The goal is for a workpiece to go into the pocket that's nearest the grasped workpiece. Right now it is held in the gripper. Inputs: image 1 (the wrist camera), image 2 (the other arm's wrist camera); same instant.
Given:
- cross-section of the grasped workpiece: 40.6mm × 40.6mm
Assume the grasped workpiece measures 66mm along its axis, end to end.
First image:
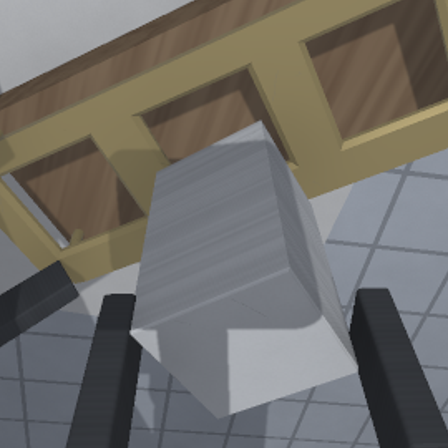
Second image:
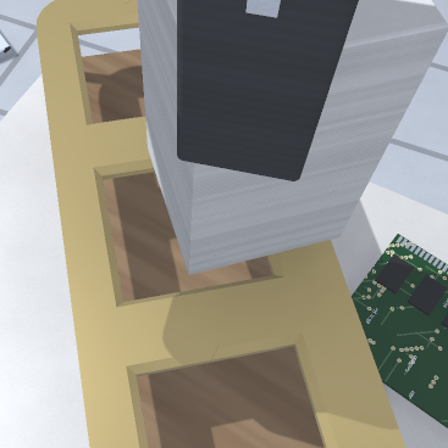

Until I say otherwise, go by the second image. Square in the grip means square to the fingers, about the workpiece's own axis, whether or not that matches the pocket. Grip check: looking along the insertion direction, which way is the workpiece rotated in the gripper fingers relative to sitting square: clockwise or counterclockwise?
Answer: Counterclockwise
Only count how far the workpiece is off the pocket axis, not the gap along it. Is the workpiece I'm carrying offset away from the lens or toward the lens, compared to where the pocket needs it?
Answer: It's offset away from the lens.
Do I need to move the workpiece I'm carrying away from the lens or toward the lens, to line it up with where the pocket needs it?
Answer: I need to move it toward the lens.
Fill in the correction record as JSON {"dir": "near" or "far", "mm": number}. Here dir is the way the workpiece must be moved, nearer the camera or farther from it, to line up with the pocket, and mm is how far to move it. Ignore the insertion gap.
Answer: {"dir": "near", "mm": 4.6}
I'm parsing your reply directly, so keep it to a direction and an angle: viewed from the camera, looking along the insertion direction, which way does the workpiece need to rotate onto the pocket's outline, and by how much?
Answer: clockwise 5°
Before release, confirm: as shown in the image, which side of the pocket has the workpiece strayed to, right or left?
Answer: Right
